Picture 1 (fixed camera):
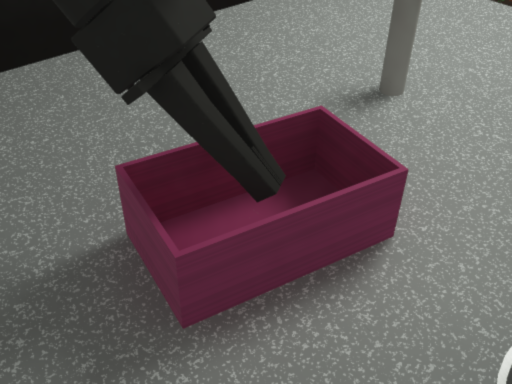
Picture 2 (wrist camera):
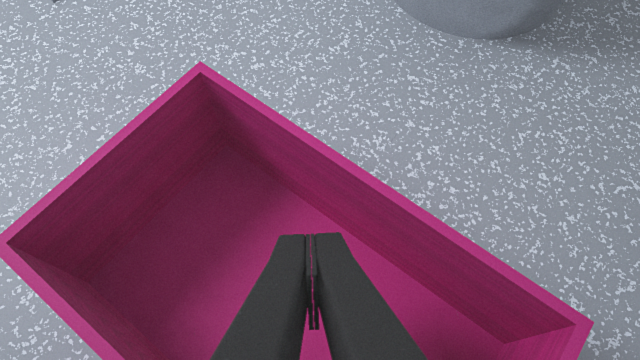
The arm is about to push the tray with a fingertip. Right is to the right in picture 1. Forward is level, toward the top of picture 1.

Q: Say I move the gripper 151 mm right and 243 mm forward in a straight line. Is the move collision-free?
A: No.
